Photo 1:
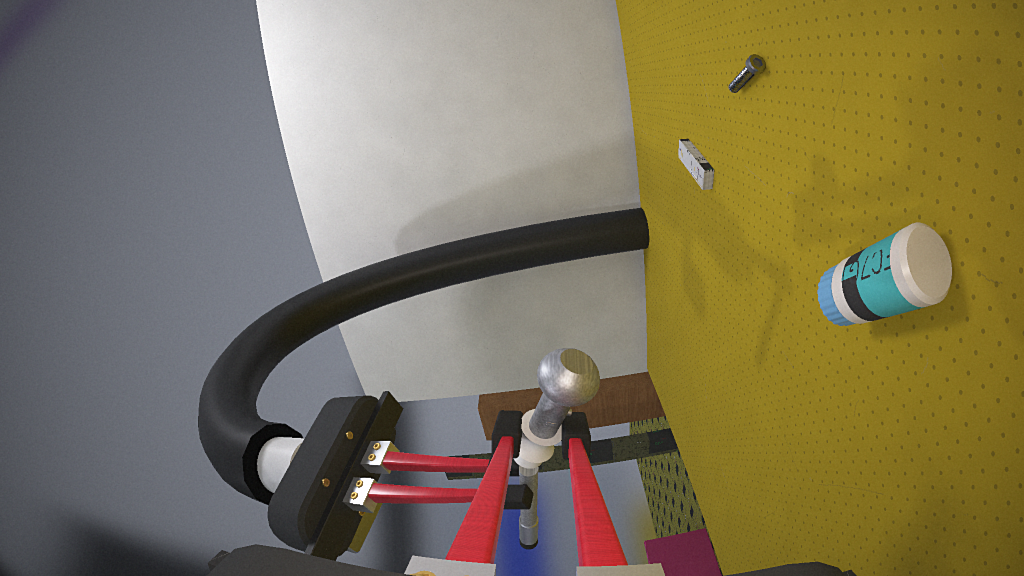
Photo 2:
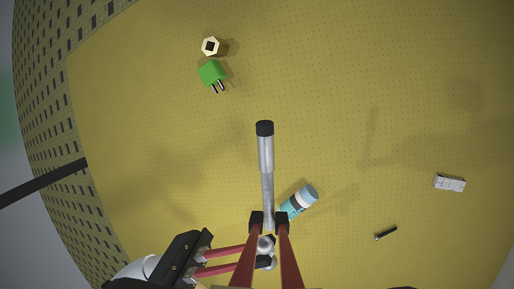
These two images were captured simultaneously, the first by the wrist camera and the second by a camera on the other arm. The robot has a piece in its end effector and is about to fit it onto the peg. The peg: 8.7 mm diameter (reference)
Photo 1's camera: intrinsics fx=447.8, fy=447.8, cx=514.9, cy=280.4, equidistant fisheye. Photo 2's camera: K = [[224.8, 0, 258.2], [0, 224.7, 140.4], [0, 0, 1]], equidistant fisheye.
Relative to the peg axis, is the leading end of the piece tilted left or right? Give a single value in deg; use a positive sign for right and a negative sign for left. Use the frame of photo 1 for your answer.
-15.8
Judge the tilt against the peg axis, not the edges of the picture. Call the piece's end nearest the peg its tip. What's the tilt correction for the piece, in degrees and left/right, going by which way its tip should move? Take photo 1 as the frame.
15.8° right
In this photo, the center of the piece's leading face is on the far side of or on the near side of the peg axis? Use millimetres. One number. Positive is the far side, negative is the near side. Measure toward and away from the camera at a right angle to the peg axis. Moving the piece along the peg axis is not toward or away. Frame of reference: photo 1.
-5.8
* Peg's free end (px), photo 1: (528, 468)
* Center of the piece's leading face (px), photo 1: (527, 455)
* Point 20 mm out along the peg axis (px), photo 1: (528, 443)
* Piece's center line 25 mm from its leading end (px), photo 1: (546, 420)
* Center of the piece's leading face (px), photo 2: (263, 242)
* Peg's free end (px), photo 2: (269, 227)
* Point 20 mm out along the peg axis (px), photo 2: (270, 243)
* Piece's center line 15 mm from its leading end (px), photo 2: (264, 248)
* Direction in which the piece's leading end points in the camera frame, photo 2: [-0.09, -0.77, -0.63]
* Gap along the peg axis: 19.4 mm
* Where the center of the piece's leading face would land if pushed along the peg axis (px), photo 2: (262, 226)
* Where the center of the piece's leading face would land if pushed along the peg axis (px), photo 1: (527, 479)
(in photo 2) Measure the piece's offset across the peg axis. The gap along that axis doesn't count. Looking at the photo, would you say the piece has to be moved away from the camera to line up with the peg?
No
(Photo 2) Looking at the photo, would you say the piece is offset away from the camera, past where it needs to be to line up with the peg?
Yes
